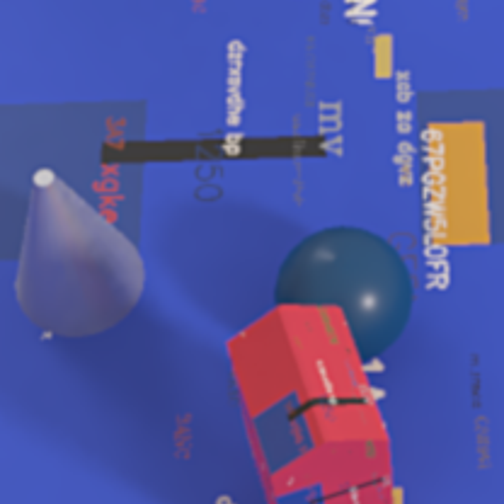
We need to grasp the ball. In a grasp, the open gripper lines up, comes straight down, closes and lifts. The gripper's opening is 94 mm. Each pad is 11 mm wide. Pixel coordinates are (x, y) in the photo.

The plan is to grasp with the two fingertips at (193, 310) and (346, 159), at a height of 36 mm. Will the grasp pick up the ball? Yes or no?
No
